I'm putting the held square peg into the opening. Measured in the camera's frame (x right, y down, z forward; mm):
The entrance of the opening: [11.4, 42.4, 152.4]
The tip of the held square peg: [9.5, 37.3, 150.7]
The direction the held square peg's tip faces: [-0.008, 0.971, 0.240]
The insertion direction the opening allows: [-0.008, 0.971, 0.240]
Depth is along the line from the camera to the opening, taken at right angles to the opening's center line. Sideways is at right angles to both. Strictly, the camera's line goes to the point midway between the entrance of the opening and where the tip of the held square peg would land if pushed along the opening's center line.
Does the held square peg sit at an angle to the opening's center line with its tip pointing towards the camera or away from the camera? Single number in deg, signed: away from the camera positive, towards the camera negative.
0
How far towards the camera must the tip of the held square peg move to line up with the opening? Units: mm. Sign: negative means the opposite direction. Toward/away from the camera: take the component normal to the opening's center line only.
-1
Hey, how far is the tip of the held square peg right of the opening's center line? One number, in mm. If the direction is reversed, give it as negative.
-2
